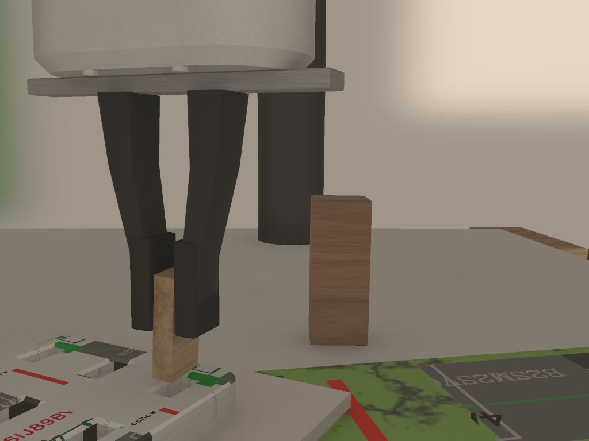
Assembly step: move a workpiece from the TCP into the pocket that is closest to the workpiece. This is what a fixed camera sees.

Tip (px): [175, 371]
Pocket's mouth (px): [176, 384]
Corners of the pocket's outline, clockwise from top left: [149, 390], [181, 373], [200, 378], [169, 395]
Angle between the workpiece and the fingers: 6°
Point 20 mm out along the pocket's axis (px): [175, 330]
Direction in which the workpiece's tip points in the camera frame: [-0.07, 0.97, 0.21]
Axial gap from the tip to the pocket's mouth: 3 mm
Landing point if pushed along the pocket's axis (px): [175, 378]
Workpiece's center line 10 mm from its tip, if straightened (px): [175, 345]

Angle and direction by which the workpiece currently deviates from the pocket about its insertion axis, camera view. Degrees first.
4° counterclockwise

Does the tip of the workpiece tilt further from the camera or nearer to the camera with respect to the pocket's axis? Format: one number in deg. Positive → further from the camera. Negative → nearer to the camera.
5

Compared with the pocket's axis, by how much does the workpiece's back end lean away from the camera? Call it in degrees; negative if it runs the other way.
-5

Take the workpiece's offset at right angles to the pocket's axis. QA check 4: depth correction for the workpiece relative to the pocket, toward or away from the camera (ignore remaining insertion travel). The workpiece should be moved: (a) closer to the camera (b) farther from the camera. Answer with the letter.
a

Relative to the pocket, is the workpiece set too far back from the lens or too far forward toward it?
Too far back from the lens, 5 mm.

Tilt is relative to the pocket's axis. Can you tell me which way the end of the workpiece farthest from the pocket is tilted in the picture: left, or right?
Right

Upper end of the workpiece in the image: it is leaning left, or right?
right

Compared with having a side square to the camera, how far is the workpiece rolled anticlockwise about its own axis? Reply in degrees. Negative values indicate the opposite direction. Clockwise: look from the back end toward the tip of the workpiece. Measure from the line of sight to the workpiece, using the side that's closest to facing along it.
-34
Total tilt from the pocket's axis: 6°
